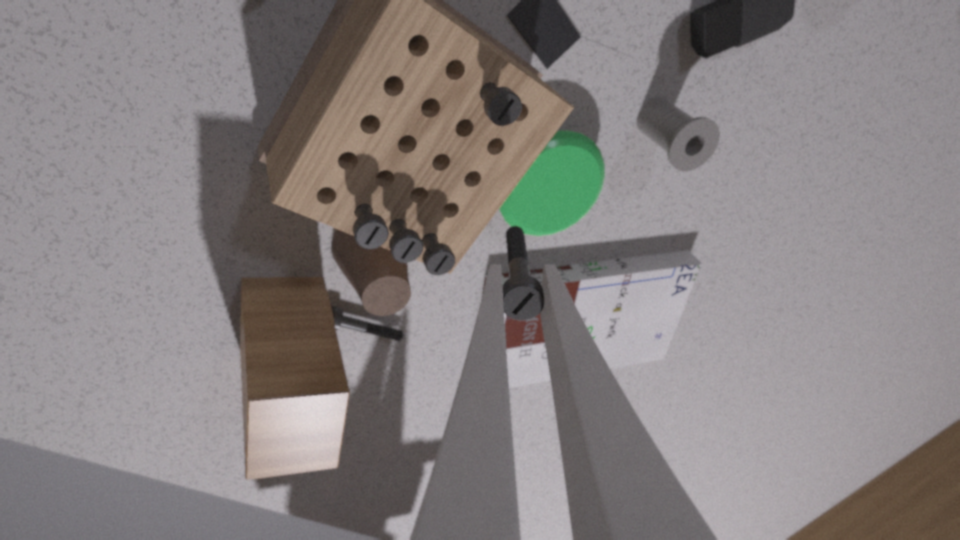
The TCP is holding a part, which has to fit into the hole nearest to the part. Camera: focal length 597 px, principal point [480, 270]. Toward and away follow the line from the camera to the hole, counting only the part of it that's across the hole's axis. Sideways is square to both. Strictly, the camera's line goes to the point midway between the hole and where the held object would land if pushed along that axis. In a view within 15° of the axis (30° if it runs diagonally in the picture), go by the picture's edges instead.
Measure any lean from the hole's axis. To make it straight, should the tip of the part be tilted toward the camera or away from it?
The tip should be tilted 16.9° toward the camera.
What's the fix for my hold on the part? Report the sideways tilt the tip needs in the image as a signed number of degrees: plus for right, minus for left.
-12.2°
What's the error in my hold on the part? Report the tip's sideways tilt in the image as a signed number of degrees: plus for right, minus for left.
12.2°
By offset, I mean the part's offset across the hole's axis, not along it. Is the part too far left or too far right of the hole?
right
